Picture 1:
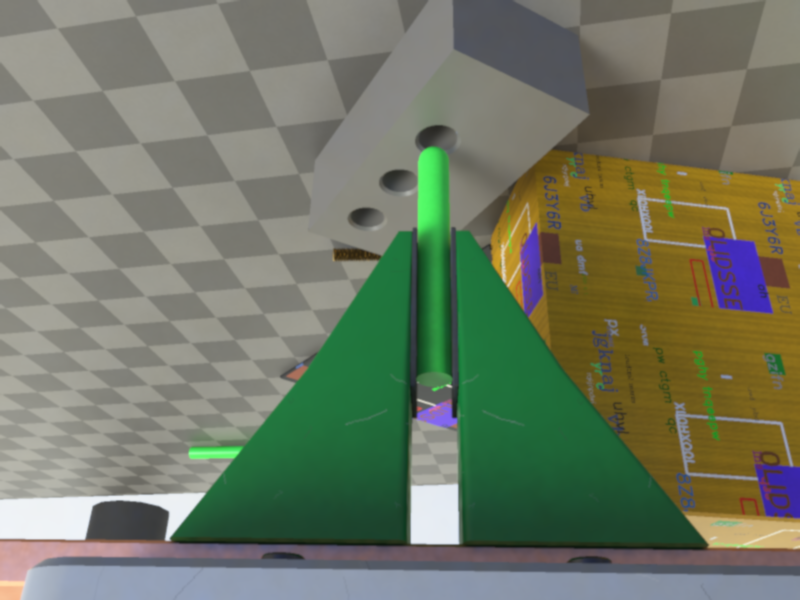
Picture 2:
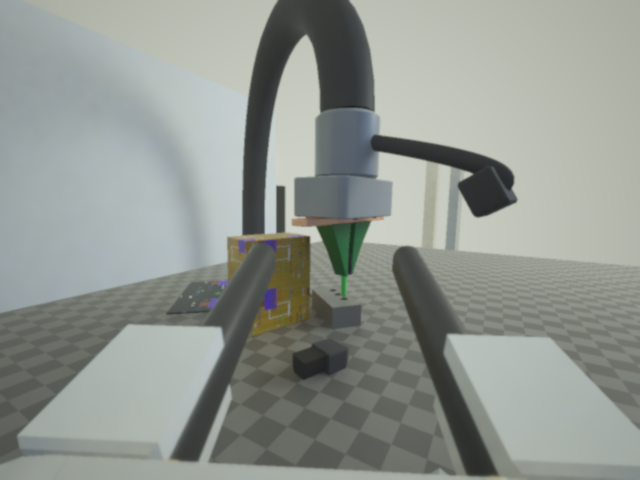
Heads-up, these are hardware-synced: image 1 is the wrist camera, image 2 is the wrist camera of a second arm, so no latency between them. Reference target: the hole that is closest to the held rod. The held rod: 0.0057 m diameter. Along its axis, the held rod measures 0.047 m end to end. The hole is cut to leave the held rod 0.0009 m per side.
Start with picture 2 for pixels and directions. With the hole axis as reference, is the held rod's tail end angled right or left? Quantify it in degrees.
0 degrees
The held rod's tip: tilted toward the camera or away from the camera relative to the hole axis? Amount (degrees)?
0 degrees
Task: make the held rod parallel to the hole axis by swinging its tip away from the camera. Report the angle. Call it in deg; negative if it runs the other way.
0
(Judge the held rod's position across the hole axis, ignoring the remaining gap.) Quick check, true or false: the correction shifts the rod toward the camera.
True
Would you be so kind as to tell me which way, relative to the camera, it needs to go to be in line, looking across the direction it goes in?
Toward the camera
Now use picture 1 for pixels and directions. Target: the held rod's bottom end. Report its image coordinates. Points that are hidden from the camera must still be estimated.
(433, 150)
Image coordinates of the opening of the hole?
(437, 141)
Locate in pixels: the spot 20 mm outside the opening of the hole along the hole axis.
(438, 227)
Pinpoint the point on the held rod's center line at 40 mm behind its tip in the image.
(434, 338)
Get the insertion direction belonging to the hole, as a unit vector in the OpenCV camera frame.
[0.02, -0.86, 0.50]
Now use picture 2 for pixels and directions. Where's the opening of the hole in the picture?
(343, 298)
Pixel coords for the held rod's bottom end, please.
(343, 296)
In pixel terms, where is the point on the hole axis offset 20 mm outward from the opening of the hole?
(344, 279)
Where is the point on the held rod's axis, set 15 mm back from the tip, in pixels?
(343, 281)
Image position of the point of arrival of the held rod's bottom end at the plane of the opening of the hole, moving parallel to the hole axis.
(343, 298)
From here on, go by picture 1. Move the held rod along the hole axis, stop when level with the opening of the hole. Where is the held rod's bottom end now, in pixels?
(433, 143)
